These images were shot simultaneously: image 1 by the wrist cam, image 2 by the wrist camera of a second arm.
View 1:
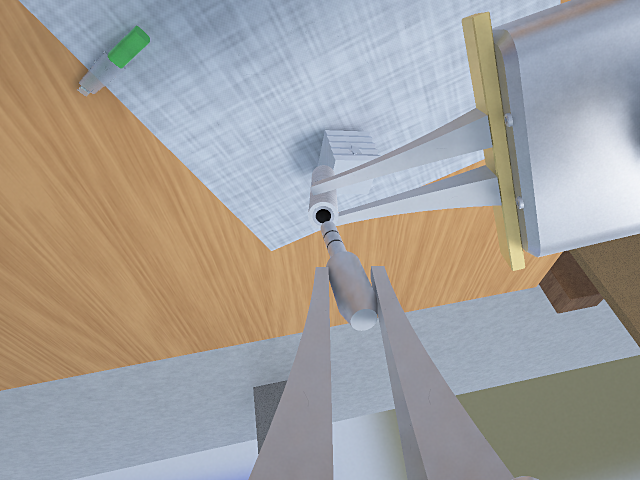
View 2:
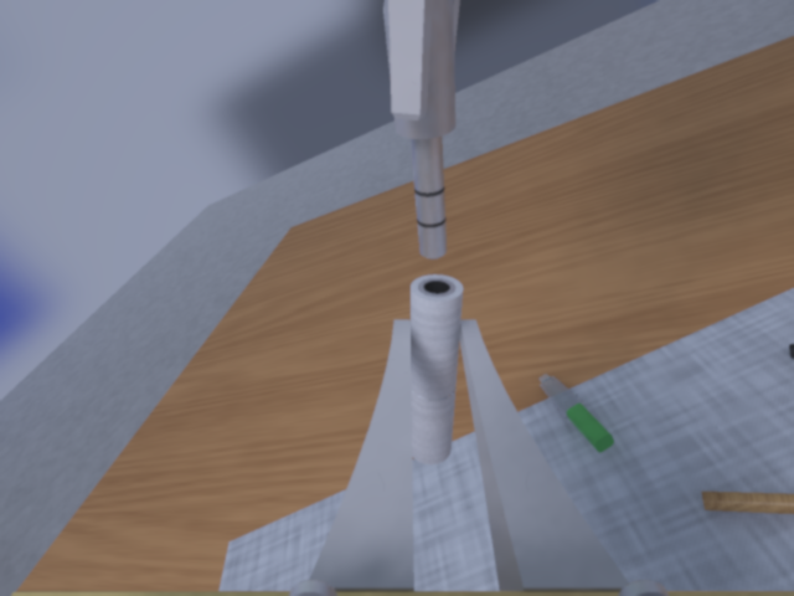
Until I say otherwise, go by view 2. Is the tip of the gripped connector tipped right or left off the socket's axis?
Right

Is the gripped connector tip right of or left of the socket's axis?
Left

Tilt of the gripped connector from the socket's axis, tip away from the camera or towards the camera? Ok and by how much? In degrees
9° away

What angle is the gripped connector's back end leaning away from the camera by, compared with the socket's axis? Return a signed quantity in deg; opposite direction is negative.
-9

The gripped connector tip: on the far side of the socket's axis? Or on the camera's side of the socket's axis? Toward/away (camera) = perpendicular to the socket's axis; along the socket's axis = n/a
Camera's side

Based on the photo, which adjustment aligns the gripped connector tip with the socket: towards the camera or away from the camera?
Away
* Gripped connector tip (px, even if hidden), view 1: (327, 227)
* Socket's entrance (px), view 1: (323, 216)
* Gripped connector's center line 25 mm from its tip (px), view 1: (340, 258)
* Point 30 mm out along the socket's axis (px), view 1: (323, 248)
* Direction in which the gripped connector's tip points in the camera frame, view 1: [-0.17, -0.46, 0.87]
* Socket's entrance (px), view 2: (436, 287)
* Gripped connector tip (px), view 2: (433, 253)
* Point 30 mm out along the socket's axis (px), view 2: (441, 166)
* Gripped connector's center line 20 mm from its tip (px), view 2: (428, 174)
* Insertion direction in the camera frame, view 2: [0.00, 0.86, 0.51]
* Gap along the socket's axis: 0.0099 m
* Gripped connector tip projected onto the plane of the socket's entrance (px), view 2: (432, 290)
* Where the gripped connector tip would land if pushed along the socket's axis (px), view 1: (327, 217)

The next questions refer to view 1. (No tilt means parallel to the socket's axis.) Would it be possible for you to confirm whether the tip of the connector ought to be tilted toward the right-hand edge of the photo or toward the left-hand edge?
It ought to be tilted toward the right-hand edge.

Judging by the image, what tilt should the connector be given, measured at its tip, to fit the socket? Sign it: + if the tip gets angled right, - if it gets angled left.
9°
